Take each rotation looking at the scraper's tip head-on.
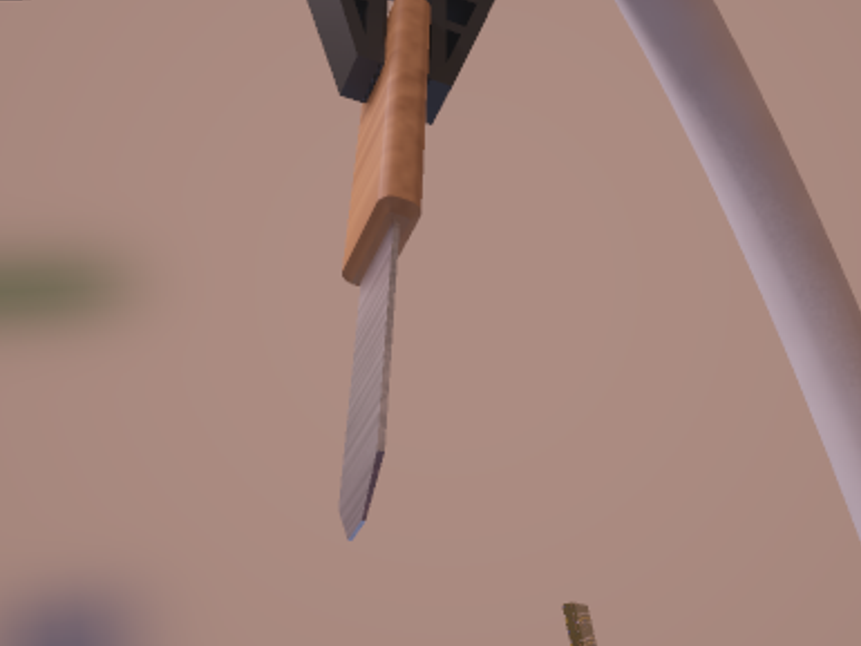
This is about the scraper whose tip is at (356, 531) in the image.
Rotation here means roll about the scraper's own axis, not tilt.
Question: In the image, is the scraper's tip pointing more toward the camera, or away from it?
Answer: Toward
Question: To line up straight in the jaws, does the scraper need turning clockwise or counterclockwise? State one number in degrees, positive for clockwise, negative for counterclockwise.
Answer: 0
